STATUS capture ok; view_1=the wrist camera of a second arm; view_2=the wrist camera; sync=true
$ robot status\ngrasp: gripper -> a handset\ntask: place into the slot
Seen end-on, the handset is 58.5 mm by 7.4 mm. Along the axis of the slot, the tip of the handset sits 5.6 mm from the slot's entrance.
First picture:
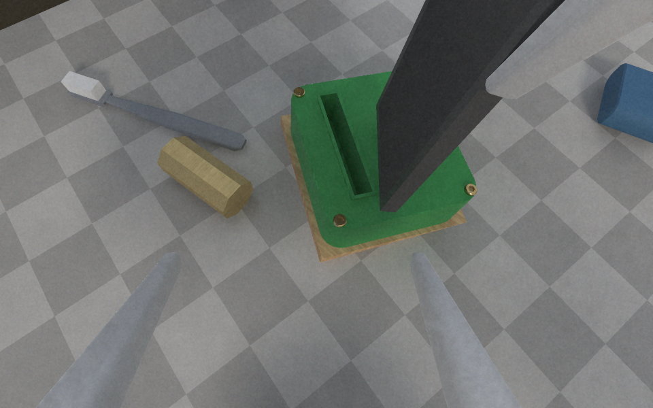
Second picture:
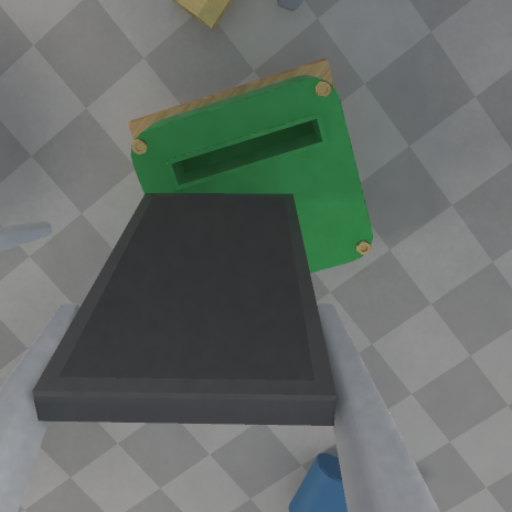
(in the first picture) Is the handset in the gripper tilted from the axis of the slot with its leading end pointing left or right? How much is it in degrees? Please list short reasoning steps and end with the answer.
Leading end at [384, 156]
50 mm back along its center line: [427, 87]
If it were straight, that would be at [417, 85]
The difference has a component of 10.7 px right
At about 2.77 px/mm, that's 10.7 / 2.77 = 3.9 mm
Its back end leans asin(3.9 / 50) = 4° that way, so its leading end points left
Answer: 4° left

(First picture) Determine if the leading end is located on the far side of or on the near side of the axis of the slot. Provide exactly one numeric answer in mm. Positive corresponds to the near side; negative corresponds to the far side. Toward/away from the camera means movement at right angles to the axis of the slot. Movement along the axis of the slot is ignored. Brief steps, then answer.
Leading end at [384, 156], slot at [345, 140]
Gap along the axis ≈ 5.6 mm
Pushed straight in, it lands at [382, 162]
Its miss has a component of 7.8 px to the near side
Scale that way ≈ 1.68 px/mm
Offset = 7.8 / 1.68 = 4.6 mm
Answer: 4.6

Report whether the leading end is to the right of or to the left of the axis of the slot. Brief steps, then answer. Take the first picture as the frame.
Leading end at [384, 156], slot at [345, 140]
Gap along the axis ≈ 5.6 mm
Pushed straight in, it lands at [382, 162]
Its miss has a component of 42.1 px right
Scale that way ≈ 2.0 px/mm
Offset = 42.1 / 2.0 = 21.0 mm
Answer: right

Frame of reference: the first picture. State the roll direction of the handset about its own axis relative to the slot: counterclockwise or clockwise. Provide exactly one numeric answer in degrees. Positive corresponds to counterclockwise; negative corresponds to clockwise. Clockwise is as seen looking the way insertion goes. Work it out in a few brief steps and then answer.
Across its leading end, its midline runs from [378, 155] to [390, 156]
Matched to the slot, that would run from [379, 157] to [390, 155]
So it's rolled about 17° clockwise
Answer: -17

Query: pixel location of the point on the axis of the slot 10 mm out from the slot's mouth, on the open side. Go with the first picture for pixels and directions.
[347, 129]

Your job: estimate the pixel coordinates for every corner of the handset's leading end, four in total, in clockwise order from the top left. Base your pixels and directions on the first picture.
[377, 107], [388, 108], [393, 211], [380, 210]

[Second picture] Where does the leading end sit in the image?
[219, 201]

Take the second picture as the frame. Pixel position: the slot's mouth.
[246, 152]

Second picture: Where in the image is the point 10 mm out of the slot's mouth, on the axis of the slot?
[246, 157]

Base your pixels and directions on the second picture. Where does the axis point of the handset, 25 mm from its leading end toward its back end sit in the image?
[215, 225]

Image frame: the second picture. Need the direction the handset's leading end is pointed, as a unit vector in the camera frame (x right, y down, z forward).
[0.02, -0.38, 0.92]

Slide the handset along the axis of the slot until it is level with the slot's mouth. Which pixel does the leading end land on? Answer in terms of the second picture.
[219, 197]

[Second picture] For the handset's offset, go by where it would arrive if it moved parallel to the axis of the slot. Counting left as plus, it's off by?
10.8 mm

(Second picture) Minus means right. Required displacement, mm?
-10.8 mm

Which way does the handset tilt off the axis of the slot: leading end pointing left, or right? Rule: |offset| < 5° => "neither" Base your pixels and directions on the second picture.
neither
